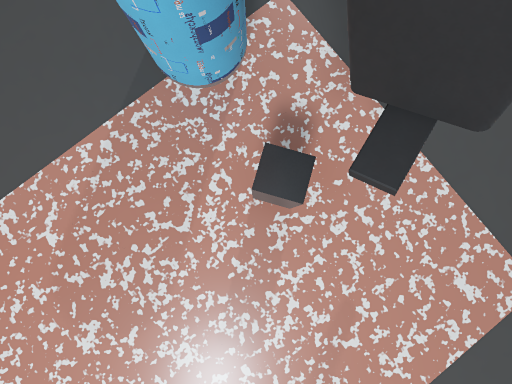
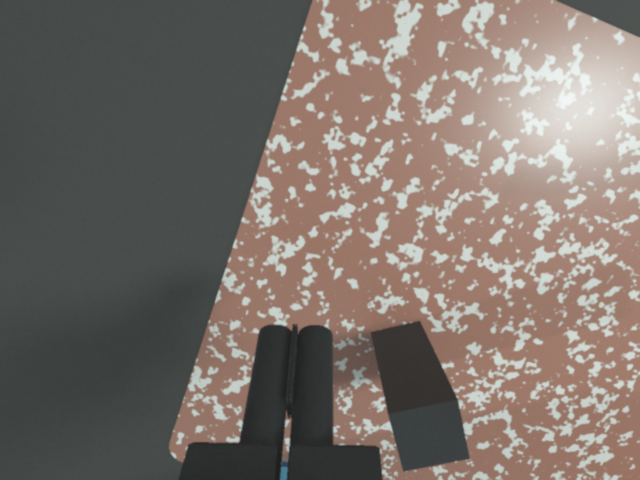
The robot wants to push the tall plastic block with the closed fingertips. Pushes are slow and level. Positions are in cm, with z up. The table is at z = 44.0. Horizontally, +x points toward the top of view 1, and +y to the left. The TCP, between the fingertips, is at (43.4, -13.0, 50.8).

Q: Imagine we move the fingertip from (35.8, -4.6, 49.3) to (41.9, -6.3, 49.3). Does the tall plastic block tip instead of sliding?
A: Yes
